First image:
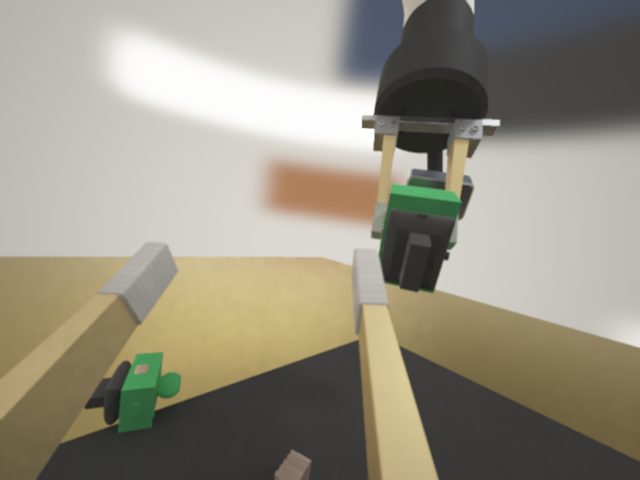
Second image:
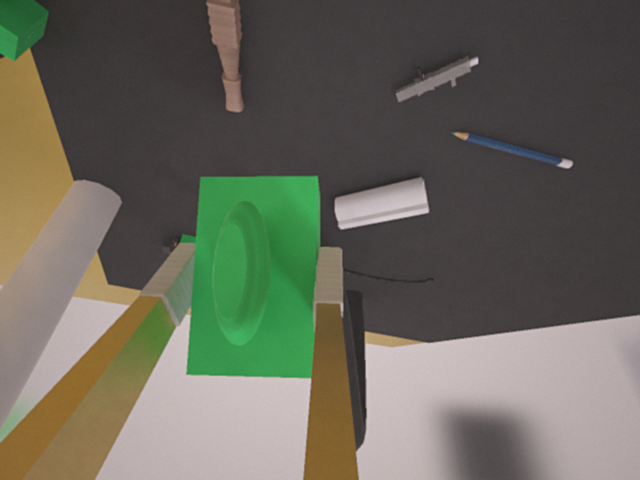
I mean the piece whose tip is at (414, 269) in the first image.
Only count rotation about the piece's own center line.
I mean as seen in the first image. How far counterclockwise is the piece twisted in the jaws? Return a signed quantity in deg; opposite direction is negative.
-1

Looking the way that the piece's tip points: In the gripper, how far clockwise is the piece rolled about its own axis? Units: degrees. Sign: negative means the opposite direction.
-1

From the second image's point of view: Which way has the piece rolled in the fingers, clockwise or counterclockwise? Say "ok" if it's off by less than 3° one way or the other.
ok

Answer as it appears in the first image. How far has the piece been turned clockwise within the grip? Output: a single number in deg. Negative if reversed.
1
